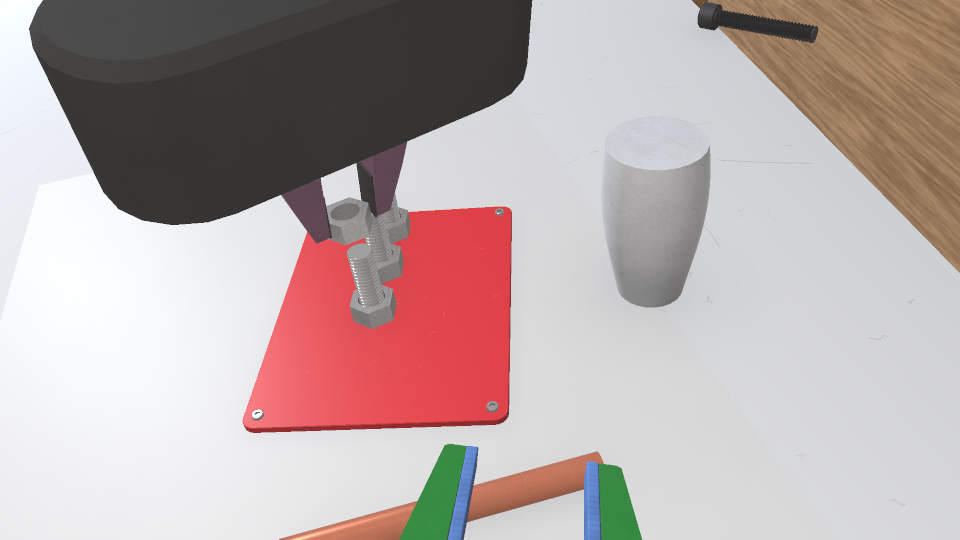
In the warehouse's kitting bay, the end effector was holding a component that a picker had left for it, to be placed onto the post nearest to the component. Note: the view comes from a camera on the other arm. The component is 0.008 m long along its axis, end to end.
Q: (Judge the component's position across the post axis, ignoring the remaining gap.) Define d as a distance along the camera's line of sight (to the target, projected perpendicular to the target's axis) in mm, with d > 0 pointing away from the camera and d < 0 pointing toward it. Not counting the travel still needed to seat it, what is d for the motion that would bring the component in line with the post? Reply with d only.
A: -2.9
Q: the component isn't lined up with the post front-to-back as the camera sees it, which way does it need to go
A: forward, toward the camera
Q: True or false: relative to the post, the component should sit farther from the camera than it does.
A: False
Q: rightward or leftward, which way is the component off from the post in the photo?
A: leftward
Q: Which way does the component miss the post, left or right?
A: left
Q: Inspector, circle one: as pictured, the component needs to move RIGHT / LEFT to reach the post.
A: Right
